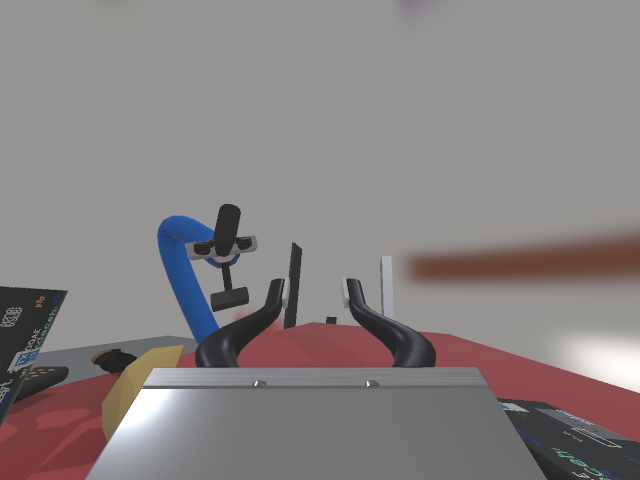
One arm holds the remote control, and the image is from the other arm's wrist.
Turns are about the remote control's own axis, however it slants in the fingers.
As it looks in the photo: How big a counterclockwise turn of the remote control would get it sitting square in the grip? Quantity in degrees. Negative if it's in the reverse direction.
18
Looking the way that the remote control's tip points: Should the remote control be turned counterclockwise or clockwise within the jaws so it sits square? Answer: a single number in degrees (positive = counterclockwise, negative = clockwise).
-18
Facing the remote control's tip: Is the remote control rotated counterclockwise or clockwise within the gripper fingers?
clockwise
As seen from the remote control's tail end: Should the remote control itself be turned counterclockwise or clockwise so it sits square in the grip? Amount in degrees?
18° clockwise
